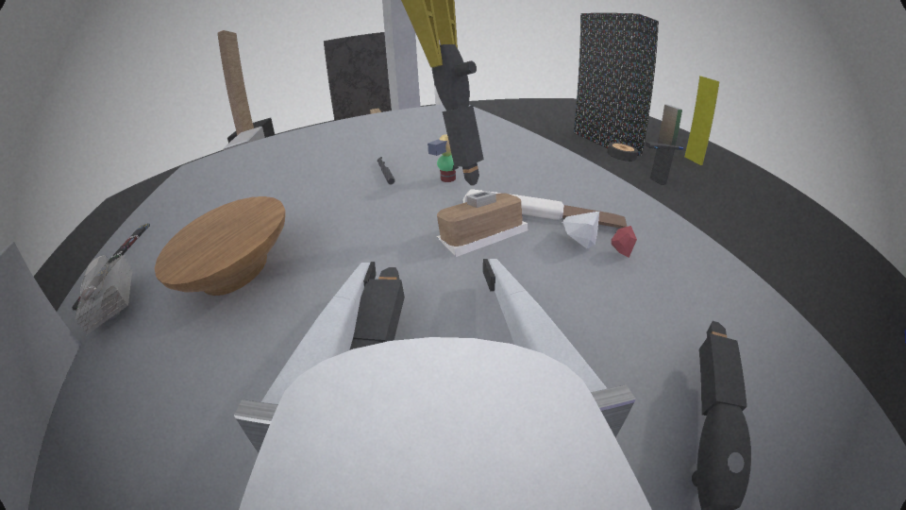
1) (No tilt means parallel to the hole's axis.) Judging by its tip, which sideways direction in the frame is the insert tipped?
Right
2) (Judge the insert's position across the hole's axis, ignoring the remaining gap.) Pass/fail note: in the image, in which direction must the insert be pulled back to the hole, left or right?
Right
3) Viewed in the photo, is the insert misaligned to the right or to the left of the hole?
Left
